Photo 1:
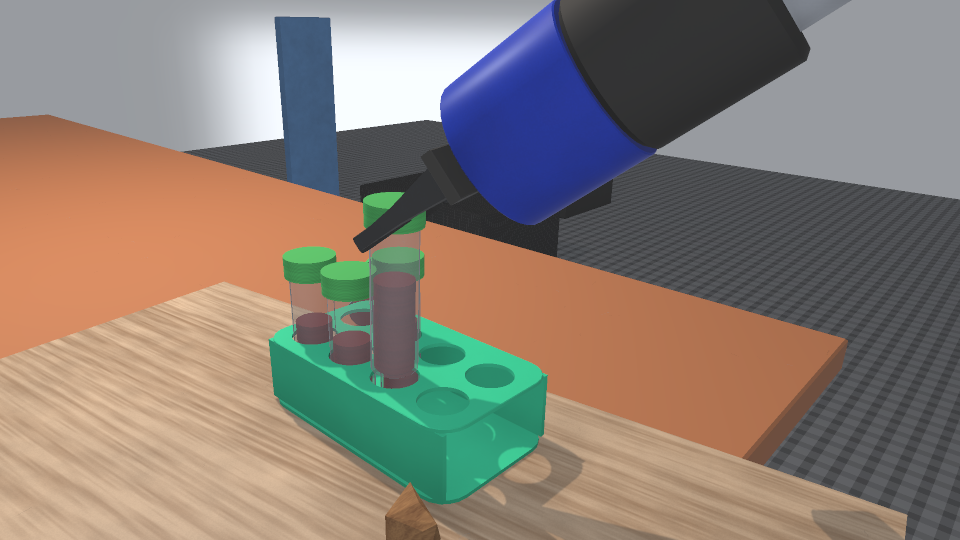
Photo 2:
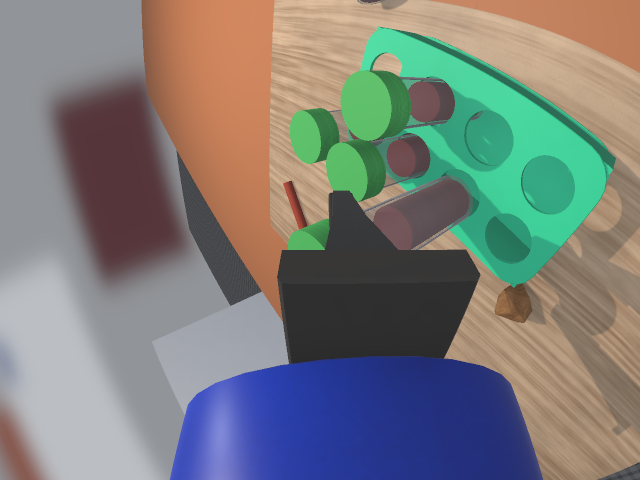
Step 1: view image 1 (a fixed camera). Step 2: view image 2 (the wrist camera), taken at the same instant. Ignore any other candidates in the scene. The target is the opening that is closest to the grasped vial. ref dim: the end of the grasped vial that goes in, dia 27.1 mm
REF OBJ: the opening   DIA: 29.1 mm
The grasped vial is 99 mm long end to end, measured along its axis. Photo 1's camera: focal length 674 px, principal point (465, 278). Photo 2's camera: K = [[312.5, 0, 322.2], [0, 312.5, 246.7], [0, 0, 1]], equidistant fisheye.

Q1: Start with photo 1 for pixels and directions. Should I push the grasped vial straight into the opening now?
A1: No. Move the grasped vial 1.2 mm away from the camera. Then guide it straight in.
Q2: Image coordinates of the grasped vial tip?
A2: (394, 367)
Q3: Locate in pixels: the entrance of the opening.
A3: (394, 375)
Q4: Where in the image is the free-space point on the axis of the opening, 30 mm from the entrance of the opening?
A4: (393, 328)
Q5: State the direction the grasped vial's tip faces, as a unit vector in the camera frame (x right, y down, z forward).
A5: [-0.04, 0.92, 0.38]
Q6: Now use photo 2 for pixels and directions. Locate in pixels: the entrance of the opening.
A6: (457, 193)
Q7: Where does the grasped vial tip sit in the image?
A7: (452, 198)
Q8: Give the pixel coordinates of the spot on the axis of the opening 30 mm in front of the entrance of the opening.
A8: (428, 207)
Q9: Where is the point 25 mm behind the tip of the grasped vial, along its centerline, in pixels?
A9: (429, 211)
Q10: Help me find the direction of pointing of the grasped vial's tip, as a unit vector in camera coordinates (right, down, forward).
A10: [0.78, -0.37, 0.51]
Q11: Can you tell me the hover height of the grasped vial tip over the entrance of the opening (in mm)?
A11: 6.1
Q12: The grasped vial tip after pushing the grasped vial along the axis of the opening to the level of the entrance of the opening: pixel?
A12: (458, 195)
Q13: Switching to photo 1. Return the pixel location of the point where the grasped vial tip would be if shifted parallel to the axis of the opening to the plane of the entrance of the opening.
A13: (394, 376)
